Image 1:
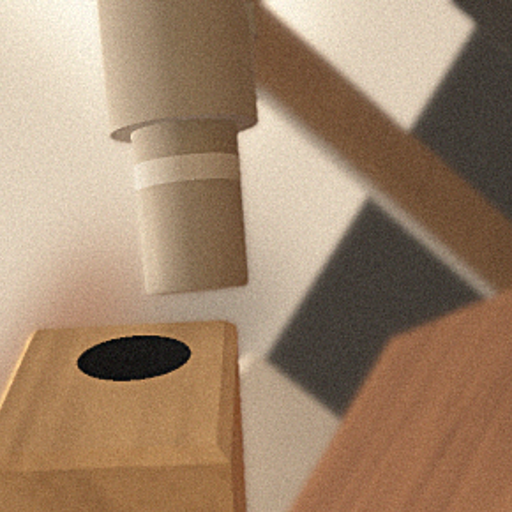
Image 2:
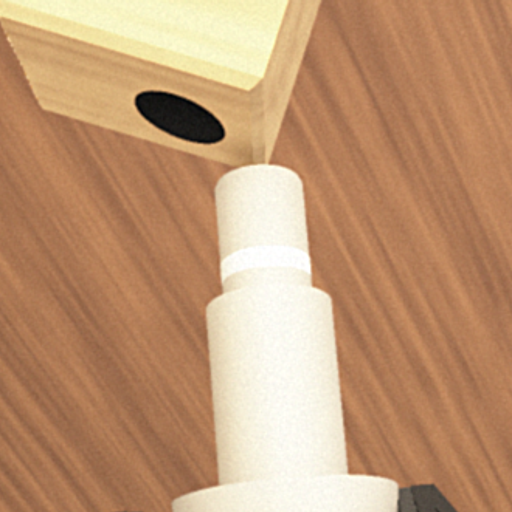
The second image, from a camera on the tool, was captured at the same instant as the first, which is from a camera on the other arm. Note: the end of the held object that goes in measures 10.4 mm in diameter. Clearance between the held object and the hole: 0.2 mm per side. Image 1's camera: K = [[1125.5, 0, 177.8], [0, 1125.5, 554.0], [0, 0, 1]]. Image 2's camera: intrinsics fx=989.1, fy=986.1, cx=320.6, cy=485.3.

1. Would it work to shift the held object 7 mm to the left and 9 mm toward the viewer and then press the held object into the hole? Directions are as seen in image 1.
Not yet. Swing the held object's back end 21.8 deg toward the viewer, pivoting on its tip. Then make that move, and guide it straight in.
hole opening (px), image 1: x=133, y=357
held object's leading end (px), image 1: x=197, y=290
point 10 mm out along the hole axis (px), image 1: x=122, y=252
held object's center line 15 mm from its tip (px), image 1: x=184, y=132
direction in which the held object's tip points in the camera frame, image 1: [0.09, 0.98, 0.19]
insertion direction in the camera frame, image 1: [0.08, 0.84, 0.54]
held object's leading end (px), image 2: x=258, y=185
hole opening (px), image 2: x=180, y=118
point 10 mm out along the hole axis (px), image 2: x=152, y=198
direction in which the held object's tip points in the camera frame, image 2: [-0.09, -0.98, 0.16]
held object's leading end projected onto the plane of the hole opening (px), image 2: x=264, y=165
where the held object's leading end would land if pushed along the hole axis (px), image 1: x=199, y=315

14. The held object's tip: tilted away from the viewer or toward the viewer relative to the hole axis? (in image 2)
away

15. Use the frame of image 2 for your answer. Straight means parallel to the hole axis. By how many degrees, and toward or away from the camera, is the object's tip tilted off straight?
6.9 degrees, away from the camera.
